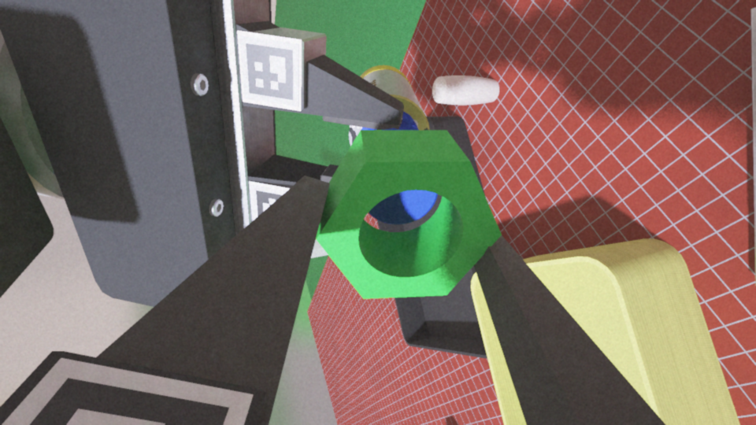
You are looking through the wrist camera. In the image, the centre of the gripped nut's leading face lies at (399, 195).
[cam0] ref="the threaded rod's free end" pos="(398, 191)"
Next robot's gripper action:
Swing the gripped nut's rear end 3.3° left and 2.0° toward the camera, pivoting on its leading end. Then guide it straight on.
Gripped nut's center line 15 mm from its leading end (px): (409, 231)
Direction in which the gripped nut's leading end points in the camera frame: [-0.10, -0.53, 0.84]
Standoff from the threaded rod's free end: 1.6 mm
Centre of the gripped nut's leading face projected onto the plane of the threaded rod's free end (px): (398, 192)
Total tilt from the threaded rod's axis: 3.9°
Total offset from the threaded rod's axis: 0.2 mm
